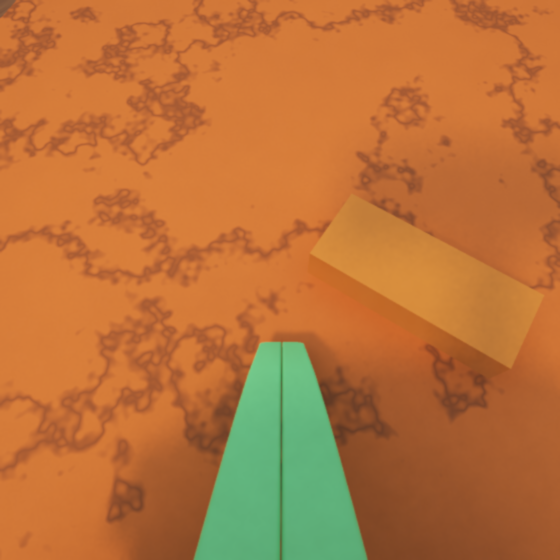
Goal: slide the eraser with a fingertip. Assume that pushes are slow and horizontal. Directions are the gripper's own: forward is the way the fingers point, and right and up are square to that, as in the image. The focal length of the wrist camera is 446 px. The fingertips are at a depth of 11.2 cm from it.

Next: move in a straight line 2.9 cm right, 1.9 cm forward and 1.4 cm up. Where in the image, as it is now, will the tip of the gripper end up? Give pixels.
[390, 264]

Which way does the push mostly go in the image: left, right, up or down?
right

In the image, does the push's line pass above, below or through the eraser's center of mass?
Above it

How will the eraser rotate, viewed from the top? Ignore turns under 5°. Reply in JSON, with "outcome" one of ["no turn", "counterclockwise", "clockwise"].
{"outcome": "clockwise"}

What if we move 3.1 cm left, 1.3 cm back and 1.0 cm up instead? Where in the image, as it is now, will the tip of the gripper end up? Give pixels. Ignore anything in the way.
[139, 350]

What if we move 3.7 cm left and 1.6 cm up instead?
[124, 294]

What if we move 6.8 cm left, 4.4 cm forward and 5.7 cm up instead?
[30, 77]
